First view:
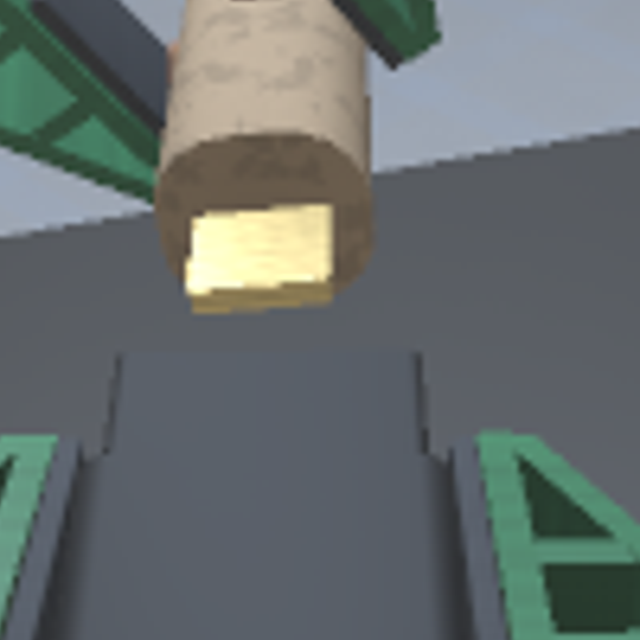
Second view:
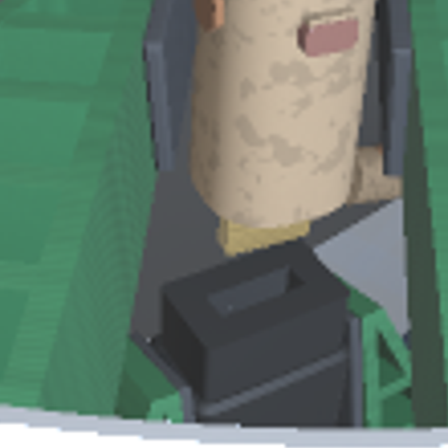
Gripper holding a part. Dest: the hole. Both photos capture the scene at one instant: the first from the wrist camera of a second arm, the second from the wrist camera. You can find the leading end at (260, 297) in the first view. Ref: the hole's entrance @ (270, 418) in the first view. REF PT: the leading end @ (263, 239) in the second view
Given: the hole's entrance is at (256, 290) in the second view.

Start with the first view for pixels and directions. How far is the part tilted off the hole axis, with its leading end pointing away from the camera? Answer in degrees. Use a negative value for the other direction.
-1
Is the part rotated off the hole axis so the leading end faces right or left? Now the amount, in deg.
left, 1°
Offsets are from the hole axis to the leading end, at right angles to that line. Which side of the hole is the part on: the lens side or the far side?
the lens side
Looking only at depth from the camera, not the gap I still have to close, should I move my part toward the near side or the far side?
Toward the far side.
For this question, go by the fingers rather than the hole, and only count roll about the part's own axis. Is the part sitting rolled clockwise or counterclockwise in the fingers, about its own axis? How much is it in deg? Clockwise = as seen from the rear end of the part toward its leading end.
counterclockwise, 29°
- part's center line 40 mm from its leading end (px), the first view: (275, 49)
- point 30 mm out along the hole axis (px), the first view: (278, 185)
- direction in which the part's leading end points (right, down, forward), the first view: [-0.01, 0.56, -0.83]
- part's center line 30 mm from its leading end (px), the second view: (281, 37)
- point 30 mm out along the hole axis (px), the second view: (273, 115)
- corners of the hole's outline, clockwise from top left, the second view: (205, 296), (288, 266), (305, 284), (221, 316)
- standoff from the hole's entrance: 12 mm
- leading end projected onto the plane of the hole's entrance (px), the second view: (257, 302)
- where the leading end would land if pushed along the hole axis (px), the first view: (255, 398)
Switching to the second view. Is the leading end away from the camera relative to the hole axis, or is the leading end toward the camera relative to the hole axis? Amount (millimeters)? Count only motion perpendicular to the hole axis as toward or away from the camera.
toward, 2 mm
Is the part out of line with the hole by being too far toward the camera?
Yes
